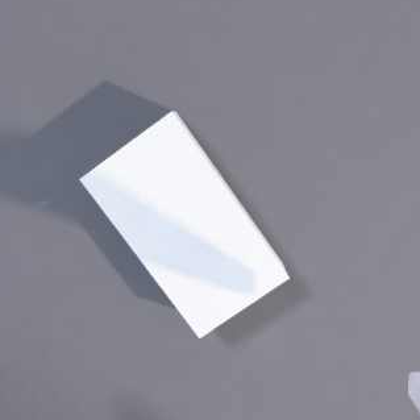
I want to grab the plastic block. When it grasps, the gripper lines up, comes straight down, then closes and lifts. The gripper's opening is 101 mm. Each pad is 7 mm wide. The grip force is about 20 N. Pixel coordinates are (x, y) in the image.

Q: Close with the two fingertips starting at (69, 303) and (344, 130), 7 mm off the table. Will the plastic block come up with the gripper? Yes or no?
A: Yes
